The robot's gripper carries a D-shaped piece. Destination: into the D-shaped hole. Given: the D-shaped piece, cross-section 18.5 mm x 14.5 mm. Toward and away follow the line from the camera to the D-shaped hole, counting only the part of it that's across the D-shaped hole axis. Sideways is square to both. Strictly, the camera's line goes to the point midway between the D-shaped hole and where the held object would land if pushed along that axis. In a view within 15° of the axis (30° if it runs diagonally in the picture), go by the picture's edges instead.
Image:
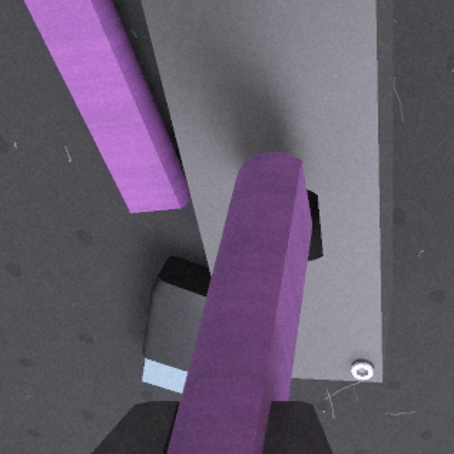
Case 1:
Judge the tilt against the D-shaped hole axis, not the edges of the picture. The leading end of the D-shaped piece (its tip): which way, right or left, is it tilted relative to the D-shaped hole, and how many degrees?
Left, 4.7°

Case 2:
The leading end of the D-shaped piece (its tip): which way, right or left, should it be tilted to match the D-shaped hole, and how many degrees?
Right, 4.7°

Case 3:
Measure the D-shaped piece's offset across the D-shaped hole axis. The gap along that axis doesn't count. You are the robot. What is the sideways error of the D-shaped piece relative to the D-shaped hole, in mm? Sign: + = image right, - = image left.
-4.9 mm

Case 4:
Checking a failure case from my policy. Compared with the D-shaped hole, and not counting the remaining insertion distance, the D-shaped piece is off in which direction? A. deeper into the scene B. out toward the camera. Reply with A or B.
B

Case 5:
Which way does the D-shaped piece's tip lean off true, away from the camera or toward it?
Toward

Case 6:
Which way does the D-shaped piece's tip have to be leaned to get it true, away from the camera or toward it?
Away
